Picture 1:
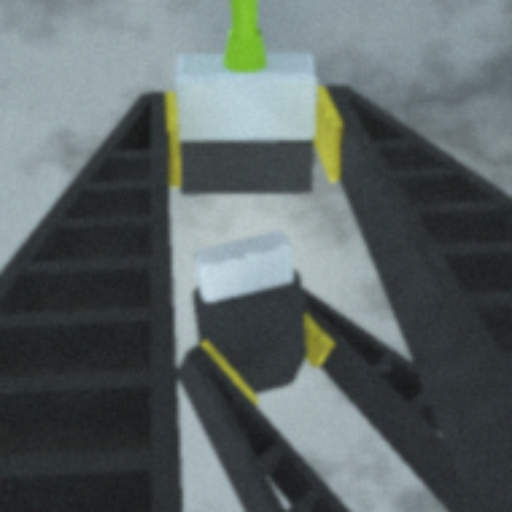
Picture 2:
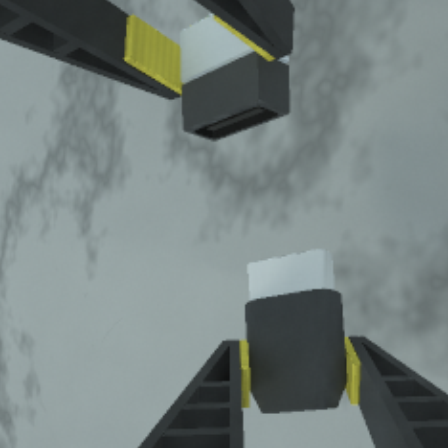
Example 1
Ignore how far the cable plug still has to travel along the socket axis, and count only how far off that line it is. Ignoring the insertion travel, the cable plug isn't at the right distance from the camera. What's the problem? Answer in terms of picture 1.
It's too far from the camera.
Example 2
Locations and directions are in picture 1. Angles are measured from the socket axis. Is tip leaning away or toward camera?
away
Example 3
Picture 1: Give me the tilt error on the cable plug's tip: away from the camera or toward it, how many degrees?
Away from the camera, 3°
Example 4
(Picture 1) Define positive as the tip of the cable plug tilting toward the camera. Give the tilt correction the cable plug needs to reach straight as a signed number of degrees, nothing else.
3
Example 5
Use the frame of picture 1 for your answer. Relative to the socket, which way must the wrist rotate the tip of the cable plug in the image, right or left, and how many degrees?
Right, 5 degrees
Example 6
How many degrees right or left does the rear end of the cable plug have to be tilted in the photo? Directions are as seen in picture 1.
5° left.
